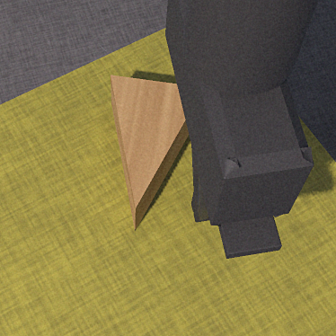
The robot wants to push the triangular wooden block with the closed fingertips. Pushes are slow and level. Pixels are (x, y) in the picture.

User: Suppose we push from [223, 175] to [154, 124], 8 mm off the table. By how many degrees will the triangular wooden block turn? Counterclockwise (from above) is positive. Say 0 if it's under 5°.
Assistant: 38
